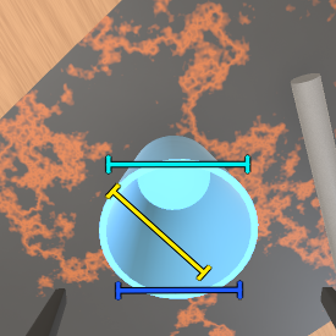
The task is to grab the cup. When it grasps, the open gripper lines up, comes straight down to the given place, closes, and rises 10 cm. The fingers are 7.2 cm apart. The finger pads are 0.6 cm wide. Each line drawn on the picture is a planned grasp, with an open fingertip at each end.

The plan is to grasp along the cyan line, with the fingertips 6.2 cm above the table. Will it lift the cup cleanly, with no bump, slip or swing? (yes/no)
no
